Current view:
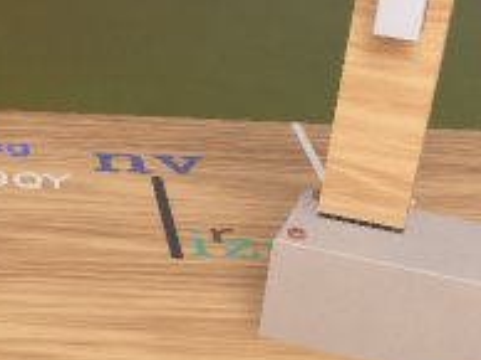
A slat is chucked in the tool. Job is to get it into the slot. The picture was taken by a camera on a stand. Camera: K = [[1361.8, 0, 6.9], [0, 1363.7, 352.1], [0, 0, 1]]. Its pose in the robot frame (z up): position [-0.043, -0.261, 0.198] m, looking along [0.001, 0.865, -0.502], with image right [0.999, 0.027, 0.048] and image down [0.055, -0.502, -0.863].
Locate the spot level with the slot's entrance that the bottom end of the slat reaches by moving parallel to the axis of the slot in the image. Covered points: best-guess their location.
x=361, y=220
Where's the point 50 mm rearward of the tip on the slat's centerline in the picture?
x=394, y=53
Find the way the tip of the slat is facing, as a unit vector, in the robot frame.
[0.00, 0.00, -1.00]
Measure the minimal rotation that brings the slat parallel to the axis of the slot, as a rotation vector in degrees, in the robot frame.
[0, 0, 0]
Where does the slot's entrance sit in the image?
x=361, y=220
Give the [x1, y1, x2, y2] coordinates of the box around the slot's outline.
[316, 207, 406, 234]
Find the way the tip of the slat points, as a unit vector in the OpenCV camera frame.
[-0.05, 0.86, 0.50]
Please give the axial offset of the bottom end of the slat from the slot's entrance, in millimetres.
1.5 mm
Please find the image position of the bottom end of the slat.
x=362, y=216
